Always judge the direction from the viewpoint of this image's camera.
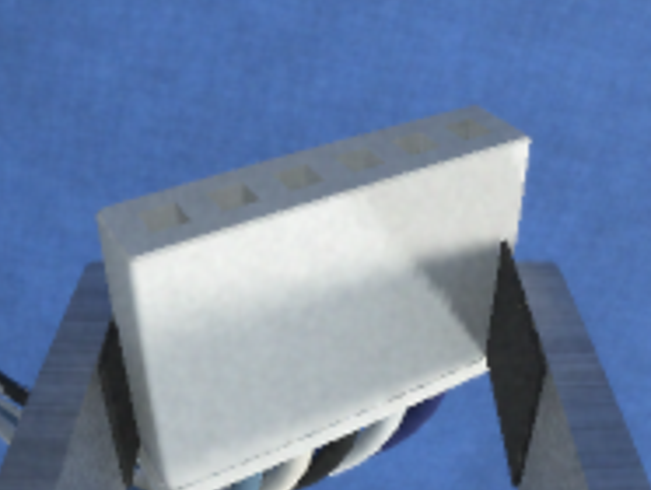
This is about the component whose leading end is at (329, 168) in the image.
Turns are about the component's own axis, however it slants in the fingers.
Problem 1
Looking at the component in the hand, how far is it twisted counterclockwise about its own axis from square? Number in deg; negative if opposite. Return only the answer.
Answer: 31

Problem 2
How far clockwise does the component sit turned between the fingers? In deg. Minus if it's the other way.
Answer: -31
